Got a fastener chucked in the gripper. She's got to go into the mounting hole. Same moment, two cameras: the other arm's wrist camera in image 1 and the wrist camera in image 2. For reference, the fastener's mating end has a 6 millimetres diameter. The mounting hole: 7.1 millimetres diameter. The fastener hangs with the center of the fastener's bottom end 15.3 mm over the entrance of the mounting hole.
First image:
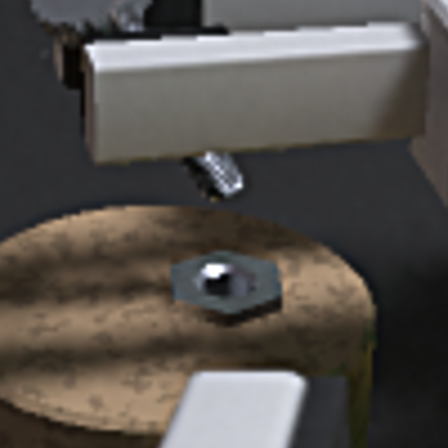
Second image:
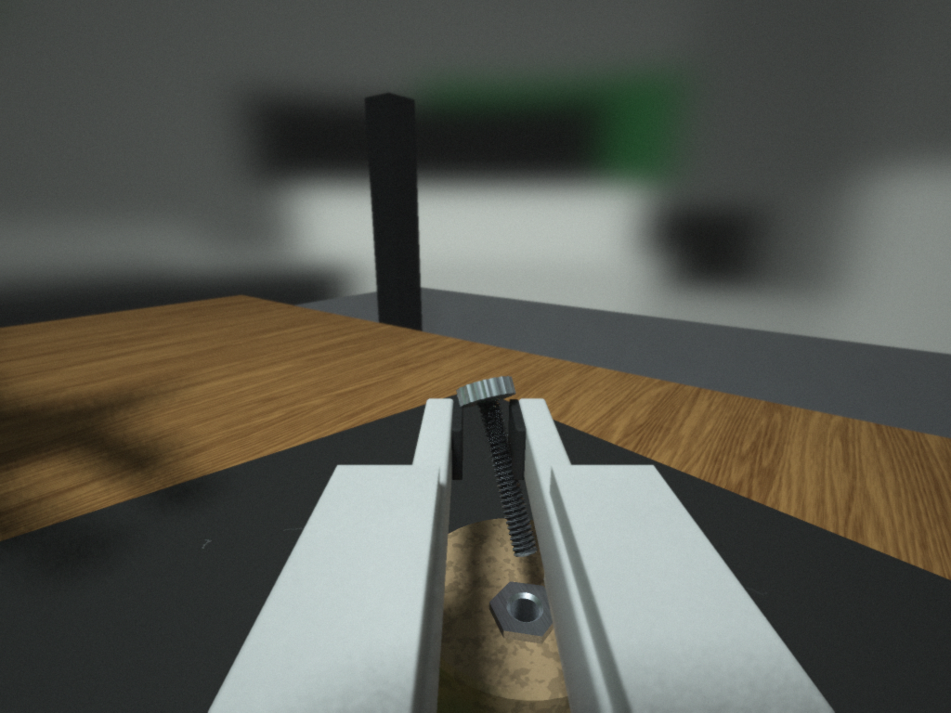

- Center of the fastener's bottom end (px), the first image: (222, 185)
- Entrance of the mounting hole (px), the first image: (226, 280)
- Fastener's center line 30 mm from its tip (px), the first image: (125, 41)
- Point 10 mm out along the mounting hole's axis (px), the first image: (227, 218)
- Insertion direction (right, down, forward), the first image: [-0.09, 0.87, 0.48]
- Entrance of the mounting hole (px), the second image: (524, 607)
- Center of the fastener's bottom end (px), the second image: (526, 553)
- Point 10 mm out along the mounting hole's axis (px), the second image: (526, 573)
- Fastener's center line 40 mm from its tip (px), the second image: (485, 389)
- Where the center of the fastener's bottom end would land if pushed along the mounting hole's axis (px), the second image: (523, 604)
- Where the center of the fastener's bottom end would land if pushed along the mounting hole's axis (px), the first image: (221, 282)

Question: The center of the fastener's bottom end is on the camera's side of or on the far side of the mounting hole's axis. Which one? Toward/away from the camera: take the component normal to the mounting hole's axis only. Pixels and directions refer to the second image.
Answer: Far side

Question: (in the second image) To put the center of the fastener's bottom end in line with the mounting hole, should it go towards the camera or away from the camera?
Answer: Towards

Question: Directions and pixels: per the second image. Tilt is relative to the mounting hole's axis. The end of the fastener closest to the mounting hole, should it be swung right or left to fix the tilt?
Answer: It should be swung left.

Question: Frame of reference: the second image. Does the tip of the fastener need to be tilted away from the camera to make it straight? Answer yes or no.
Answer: yes

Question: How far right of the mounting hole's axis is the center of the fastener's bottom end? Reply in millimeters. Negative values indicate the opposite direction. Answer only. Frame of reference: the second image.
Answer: -0.3
